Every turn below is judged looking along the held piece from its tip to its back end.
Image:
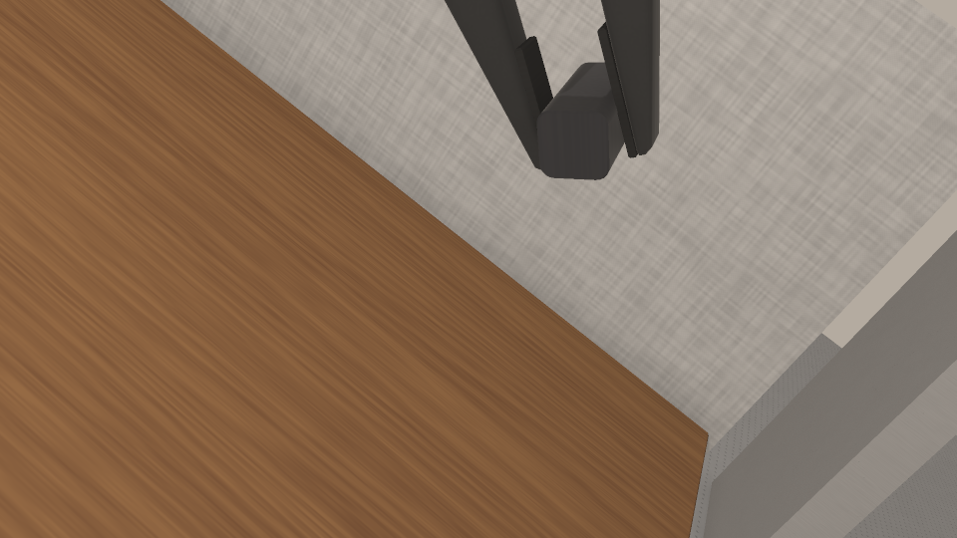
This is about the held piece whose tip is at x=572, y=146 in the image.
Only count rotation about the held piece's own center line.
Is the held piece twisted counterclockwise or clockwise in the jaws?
clockwise
